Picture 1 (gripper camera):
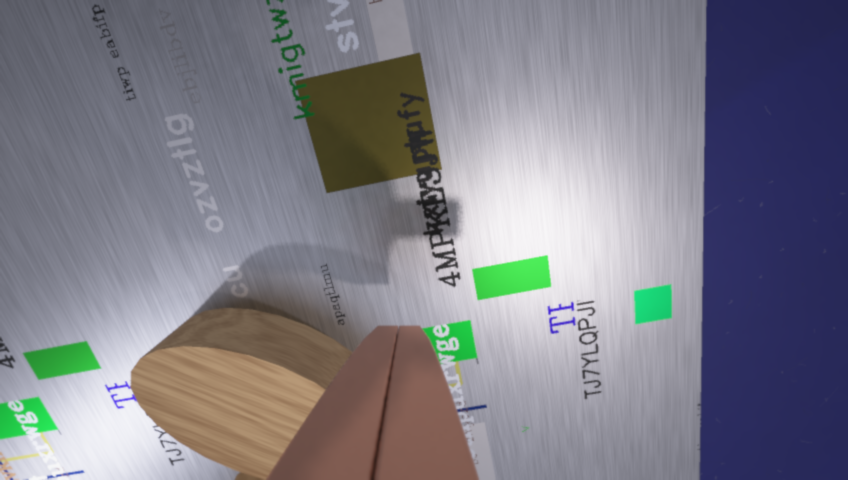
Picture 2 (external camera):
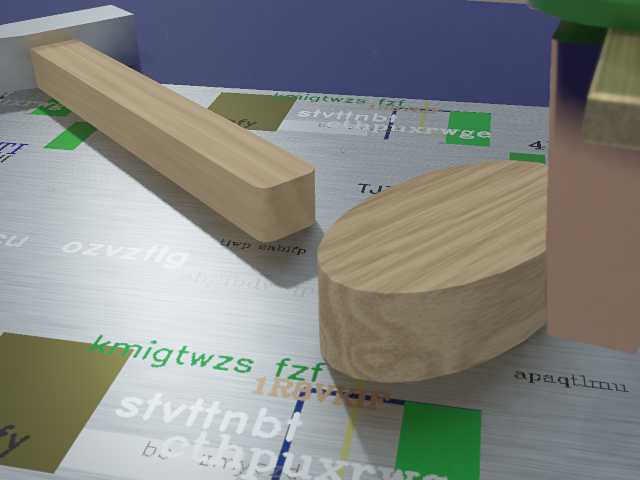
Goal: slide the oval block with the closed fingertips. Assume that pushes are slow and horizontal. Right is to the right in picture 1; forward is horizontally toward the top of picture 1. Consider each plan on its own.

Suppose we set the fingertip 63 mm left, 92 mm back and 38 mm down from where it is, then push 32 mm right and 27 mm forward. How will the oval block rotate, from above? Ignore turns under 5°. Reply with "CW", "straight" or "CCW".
CCW

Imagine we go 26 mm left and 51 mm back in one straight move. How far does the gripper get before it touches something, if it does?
All the way

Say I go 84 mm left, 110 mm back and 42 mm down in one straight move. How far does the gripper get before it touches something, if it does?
About 46 mm

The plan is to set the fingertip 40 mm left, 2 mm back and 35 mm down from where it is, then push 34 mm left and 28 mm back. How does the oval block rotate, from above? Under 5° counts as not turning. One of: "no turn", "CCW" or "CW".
CCW

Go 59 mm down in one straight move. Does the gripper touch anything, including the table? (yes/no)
yes

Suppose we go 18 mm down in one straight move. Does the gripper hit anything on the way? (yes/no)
no

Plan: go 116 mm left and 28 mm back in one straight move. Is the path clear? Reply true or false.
true

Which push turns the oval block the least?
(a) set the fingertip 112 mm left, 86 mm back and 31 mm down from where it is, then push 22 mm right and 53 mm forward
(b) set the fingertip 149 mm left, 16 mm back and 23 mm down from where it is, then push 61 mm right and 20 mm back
(b)
